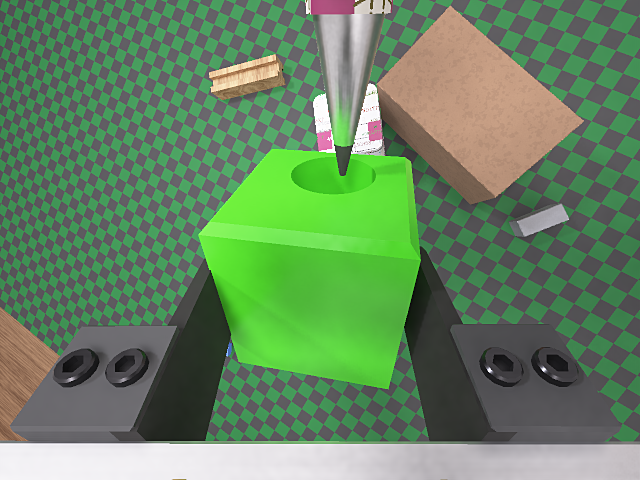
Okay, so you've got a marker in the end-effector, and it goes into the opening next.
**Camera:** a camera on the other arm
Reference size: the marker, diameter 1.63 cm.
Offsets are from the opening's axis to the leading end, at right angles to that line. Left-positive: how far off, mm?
-2.4 mm

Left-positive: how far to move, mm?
2.4 mm
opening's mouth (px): (333, 173)
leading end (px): (342, 174)
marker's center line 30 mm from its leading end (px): (347, 35)
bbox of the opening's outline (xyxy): [291, 156, 375, 194]
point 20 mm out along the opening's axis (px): (334, 90)

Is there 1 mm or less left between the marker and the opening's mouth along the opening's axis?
yes
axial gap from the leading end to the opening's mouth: 0.2 mm
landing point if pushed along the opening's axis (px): (342, 175)
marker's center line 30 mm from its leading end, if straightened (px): (347, 35)
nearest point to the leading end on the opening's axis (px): (333, 173)
